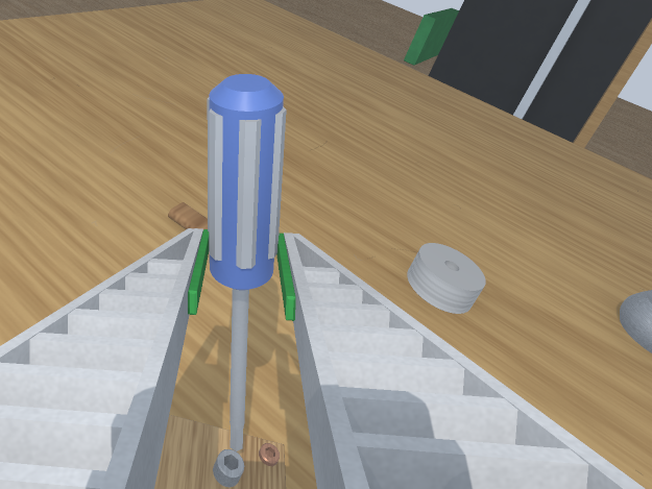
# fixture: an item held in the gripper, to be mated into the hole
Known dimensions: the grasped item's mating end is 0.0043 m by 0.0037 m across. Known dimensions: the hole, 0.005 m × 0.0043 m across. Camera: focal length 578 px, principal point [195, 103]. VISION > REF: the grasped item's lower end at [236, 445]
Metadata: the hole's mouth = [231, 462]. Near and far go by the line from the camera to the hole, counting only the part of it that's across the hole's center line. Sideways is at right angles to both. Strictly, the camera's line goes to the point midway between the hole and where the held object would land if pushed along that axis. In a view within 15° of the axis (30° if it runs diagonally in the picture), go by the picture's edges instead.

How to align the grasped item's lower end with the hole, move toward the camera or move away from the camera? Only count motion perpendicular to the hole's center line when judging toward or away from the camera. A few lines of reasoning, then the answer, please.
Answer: Leading end at [236, 445], hole at [231, 462]
Gap along the axis ≈ 4.4 mm
Pushed straight in, it lands at [232, 454]
Its miss has a component of 7.4 px away from the camera
Scale that way ≈ 3.0 px/mm
Offset = 7.4 / 3.0 = 2.5 mm
Answer: Toward
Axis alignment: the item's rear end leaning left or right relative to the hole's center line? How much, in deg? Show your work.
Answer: Leading end at [236, 445]
50 mm back along its center line: [239, 319]
If it were straight, that would be at [290, 328]
The difference has a component of 48.7 px left
At about 3.95 px/mm, that's 48.7 / 3.95 = 12.3 mm
Its rear end leans asin(12.3 / 50) = 14° that way, so its leading end points right
Answer: Left, 14 degrees
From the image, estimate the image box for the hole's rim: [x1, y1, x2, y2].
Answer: [224, 454, 238, 470]
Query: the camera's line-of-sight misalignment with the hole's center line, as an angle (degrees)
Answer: 36 degrees
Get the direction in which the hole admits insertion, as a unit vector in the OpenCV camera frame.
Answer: [-0.25, 0.87, 0.43]
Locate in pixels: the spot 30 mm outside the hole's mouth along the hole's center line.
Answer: [261, 397]
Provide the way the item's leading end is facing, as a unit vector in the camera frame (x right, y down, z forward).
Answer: [0.01, 0.91, 0.42]
